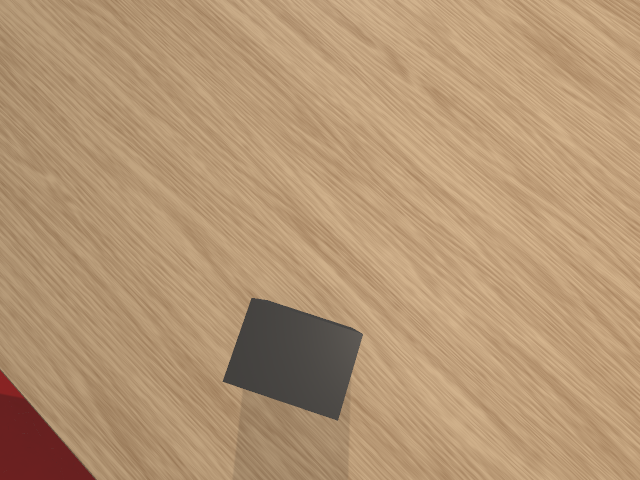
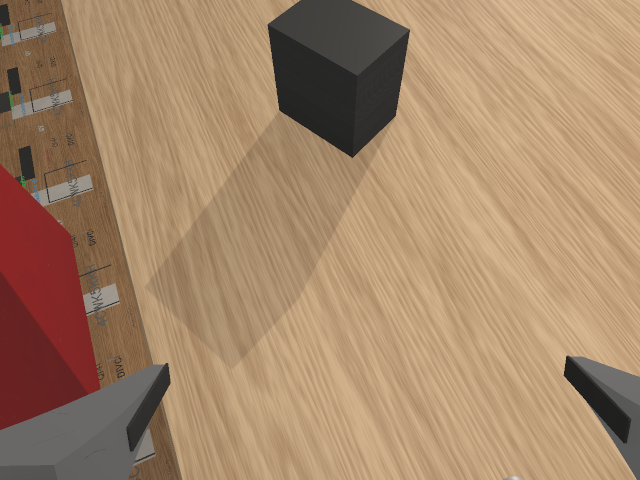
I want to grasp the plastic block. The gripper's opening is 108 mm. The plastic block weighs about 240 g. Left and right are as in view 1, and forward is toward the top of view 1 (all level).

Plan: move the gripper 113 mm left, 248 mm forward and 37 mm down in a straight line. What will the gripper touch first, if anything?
Nothing
